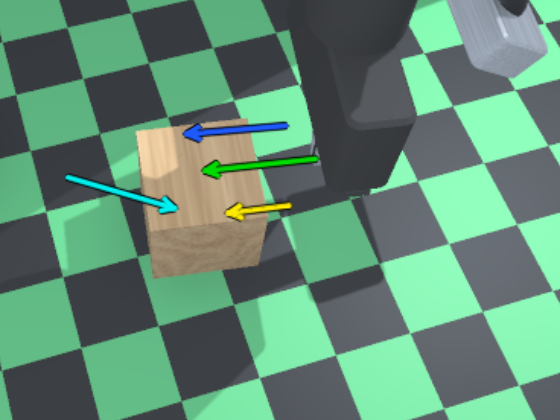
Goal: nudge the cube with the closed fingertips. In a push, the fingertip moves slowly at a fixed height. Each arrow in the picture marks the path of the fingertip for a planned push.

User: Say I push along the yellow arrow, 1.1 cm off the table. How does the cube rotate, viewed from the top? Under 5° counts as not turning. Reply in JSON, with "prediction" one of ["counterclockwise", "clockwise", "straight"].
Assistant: {"prediction": "straight"}

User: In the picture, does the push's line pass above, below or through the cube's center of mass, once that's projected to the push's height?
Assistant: Through it

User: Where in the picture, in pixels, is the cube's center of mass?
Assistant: (199, 200)

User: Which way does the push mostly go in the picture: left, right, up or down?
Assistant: left

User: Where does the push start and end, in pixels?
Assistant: From (289, 205) to (228, 213)
